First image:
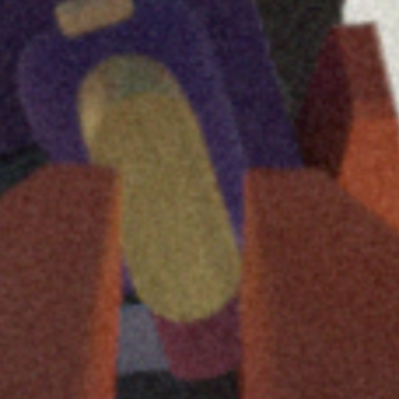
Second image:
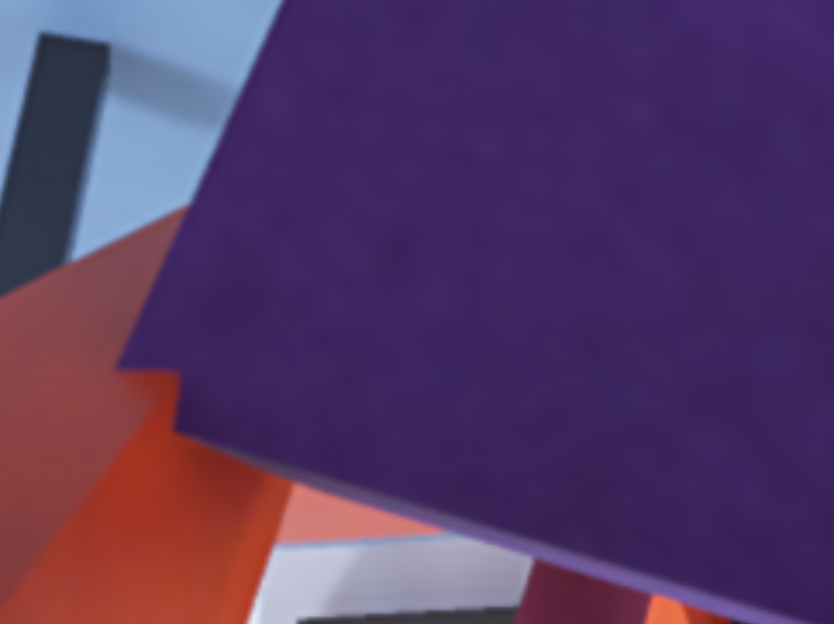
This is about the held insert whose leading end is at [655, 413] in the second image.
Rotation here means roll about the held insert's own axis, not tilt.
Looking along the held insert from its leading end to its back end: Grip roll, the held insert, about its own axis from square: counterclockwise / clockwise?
Counterclockwise
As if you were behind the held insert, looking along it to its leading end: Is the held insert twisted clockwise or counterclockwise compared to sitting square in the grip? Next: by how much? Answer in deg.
15° clockwise
